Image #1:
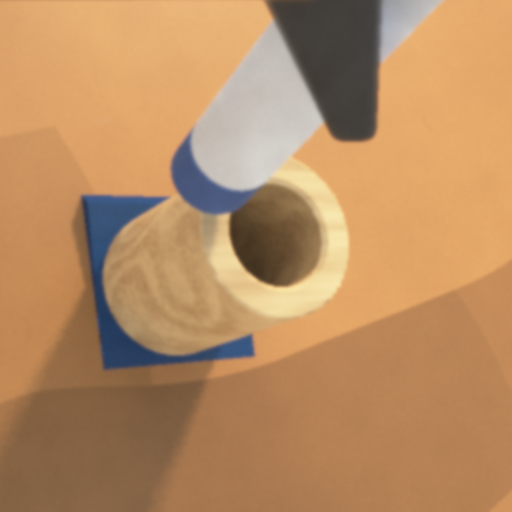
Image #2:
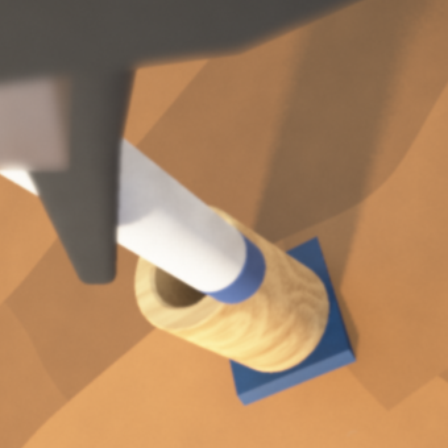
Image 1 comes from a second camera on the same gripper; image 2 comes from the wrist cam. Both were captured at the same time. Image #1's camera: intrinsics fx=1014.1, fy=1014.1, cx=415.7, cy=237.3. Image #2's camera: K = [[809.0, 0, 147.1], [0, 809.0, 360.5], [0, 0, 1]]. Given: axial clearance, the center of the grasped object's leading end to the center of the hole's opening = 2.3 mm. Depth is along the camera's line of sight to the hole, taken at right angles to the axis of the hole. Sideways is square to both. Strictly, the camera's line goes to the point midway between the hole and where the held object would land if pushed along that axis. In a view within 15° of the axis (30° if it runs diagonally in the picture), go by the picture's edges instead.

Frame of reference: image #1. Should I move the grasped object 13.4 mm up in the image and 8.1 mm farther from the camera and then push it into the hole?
No. That move goes the wrong way. Tilt the grasped object's rear end 8.8° down in the image and 4.5° farther from the camera, pivoting on its leading end. Shift the grasped object 13.4 mm down in the image and 8.1 mm farther from the camera. Then push it straight in.
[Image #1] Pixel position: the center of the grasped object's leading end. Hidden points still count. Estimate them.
x=210, y=177
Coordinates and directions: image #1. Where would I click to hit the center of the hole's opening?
x=279, y=233
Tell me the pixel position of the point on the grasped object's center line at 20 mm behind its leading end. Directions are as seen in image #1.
x=255, y=124
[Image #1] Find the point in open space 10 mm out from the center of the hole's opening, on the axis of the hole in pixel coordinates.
x=311, y=218
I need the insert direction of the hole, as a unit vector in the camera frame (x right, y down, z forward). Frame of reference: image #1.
[-0.62, 0.24, 0.75]
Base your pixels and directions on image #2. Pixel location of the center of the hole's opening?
x=185, y=266
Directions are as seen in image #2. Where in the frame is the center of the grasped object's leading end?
x=236, y=272
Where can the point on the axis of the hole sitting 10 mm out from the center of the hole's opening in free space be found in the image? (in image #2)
x=157, y=251
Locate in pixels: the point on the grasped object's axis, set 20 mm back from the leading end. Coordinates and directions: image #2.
x=192, y=242
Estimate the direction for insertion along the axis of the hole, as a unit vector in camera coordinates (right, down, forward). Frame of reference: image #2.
[0.62, 0.23, 0.75]
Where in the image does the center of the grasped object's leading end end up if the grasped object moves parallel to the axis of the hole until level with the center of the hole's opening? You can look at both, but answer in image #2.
x=242, y=276
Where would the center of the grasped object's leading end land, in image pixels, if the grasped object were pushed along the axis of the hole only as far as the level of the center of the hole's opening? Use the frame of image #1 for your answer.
x=203, y=181
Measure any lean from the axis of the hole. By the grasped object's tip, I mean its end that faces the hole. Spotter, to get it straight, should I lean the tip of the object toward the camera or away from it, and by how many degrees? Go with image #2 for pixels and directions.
Toward the camera, 9.7°
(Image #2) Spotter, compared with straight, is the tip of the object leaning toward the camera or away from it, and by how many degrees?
Away from the camera, 9.7°
